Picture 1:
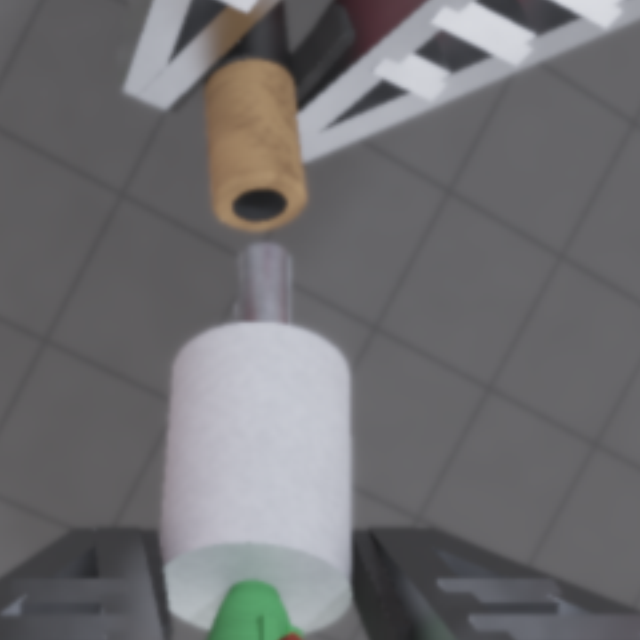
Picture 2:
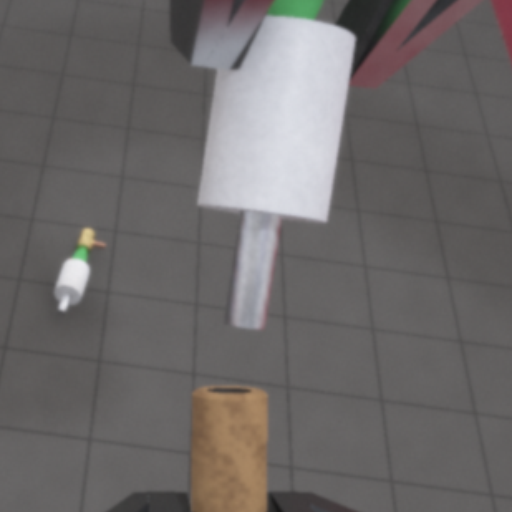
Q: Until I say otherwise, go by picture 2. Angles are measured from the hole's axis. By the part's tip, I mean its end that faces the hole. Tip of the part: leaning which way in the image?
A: Left
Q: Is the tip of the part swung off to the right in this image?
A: No.
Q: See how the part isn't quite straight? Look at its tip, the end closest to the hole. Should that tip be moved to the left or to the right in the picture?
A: Right
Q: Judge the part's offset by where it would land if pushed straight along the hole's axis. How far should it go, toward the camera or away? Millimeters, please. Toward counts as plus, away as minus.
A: -1.2 mm
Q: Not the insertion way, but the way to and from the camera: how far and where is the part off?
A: 1.2 mm too close to the camera
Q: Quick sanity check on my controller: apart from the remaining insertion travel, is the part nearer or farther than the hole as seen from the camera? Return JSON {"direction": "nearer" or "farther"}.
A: {"direction": "nearer"}
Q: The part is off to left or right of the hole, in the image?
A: Right
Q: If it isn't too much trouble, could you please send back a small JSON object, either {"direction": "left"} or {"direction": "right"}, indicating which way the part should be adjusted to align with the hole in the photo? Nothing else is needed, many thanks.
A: {"direction": "left"}
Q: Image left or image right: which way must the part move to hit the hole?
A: Image left
